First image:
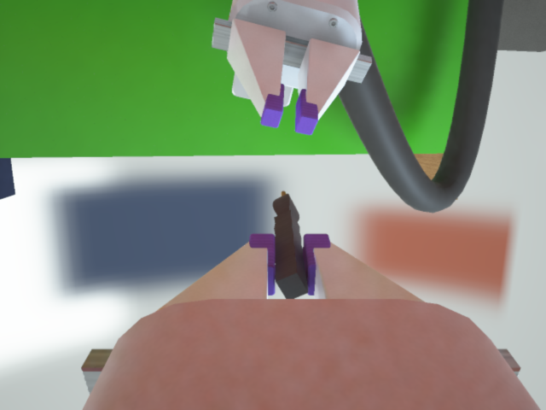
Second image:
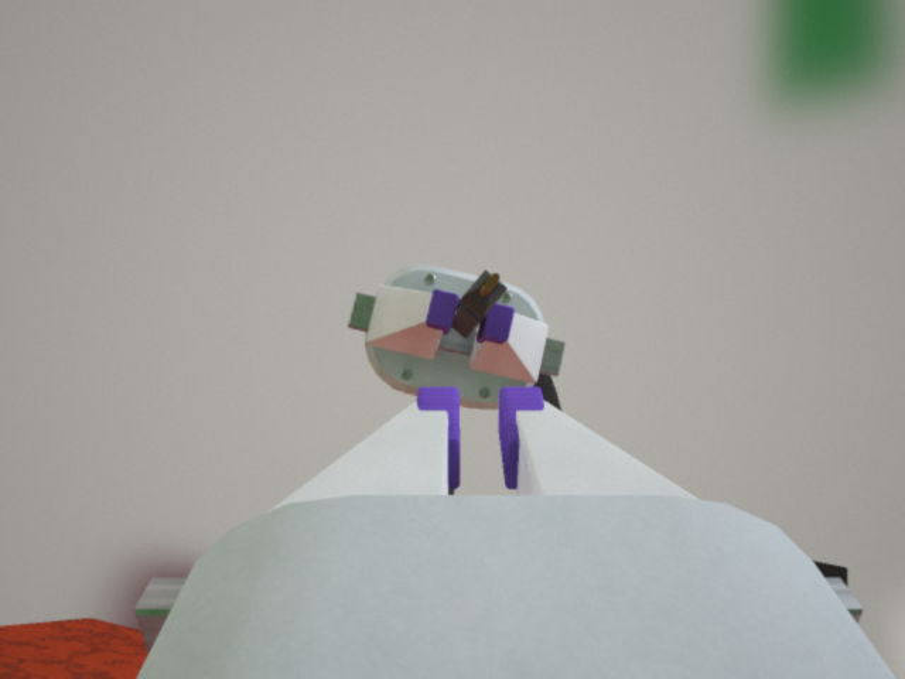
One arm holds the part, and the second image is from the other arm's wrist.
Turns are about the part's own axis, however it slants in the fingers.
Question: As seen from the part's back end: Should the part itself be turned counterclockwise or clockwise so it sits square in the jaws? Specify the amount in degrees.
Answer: 27 degrees clockwise
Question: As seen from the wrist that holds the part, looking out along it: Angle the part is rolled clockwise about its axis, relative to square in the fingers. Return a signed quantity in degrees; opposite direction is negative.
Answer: -27
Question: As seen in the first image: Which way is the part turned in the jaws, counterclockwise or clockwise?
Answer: Counterclockwise
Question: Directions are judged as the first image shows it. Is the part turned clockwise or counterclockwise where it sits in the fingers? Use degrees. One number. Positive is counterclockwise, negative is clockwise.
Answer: 27
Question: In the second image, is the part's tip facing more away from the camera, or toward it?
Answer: Toward
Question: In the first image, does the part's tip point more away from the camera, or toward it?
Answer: Away
